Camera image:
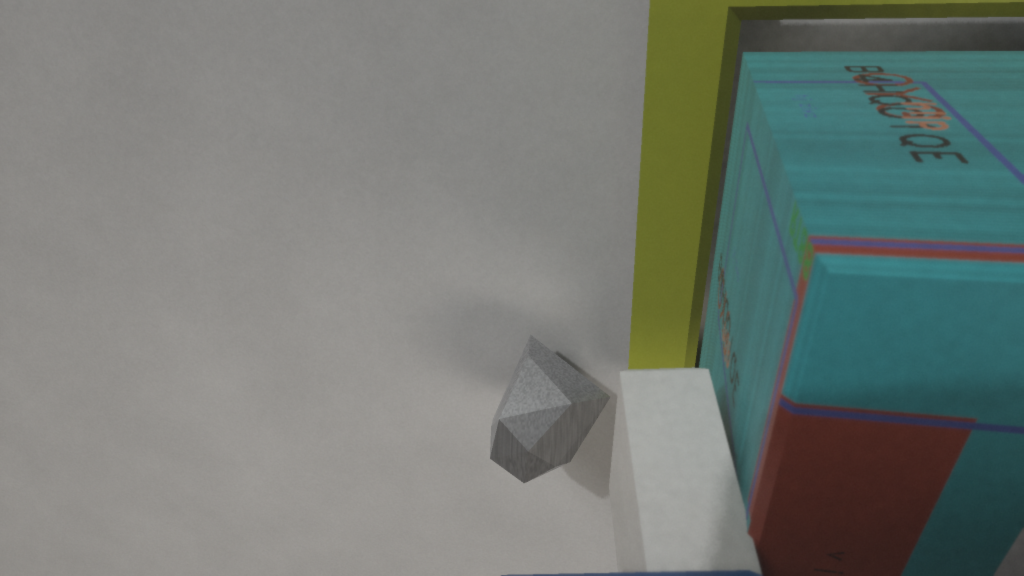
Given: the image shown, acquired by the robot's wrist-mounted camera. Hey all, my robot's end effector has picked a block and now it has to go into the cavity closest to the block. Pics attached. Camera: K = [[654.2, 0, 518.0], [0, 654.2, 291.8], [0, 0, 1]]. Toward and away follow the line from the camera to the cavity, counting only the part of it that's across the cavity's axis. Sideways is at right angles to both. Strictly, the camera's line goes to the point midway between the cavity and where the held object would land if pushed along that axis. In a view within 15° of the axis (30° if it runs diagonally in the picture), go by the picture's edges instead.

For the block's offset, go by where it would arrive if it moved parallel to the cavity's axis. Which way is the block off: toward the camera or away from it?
Toward the camera, 4.6 mm.
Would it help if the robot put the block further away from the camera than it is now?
Yes
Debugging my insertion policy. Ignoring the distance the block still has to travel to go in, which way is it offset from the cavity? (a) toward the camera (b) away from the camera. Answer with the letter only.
a
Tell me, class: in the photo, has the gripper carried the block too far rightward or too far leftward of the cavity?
It has carried it too far leftward.
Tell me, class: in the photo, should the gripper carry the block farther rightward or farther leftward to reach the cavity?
It should carry it farther rightward.
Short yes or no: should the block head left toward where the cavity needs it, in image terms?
No
